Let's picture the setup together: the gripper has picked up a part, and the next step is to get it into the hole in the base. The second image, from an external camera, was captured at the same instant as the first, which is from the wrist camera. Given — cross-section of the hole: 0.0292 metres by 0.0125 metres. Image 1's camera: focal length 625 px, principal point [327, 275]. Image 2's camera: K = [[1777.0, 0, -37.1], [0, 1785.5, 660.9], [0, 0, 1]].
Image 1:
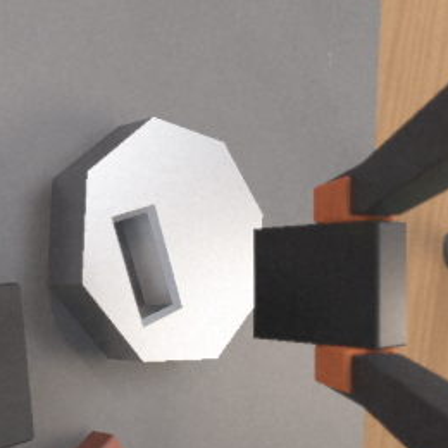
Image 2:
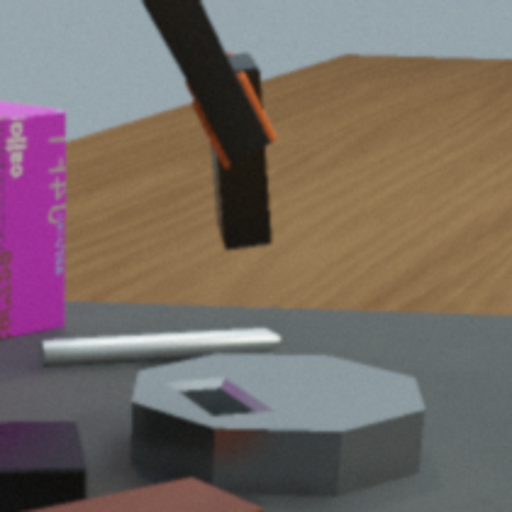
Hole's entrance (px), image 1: [148, 265]
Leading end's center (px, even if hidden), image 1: [267, 283]
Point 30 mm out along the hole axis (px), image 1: [224, 260]
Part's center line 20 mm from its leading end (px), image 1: [324, 283]
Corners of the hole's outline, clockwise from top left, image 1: [118, 221], [151, 211], [176, 304], [146, 319]
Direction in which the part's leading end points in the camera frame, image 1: [-0.75, 0.00, 0.66]
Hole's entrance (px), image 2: [218, 396]
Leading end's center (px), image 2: [244, 235]
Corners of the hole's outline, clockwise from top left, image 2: [175, 383], [220, 380], [264, 409], [217, 413]
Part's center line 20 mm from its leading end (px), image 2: [237, 150]
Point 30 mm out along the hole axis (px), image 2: [224, 277]
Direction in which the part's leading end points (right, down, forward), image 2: [0.14, 0.90, 0.42]
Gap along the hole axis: 41.5 mm
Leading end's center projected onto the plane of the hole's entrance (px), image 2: [235, 403]
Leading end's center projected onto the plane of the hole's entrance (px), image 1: [159, 286]
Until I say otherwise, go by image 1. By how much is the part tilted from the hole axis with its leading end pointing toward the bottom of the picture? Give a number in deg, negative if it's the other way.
-1
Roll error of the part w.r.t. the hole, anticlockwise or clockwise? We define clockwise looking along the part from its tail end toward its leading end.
Clockwise
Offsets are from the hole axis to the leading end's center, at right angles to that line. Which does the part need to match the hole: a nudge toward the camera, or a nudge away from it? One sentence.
It needs a nudge toward the camera.
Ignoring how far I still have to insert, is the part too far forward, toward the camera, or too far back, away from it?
It's too far back.
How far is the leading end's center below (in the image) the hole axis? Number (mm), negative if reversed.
6.4
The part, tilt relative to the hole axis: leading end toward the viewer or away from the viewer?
Away
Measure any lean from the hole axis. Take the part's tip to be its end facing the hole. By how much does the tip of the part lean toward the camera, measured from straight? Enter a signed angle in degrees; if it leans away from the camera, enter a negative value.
-7°
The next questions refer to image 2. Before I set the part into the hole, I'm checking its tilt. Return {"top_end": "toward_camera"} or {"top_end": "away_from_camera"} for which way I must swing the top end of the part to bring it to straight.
{"top_end": "away_from_camera"}
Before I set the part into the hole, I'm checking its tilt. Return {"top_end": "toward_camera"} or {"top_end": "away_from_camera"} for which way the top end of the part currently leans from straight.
{"top_end": "toward_camera"}
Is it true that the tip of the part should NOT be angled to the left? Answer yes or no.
no
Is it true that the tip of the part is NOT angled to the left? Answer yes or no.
yes
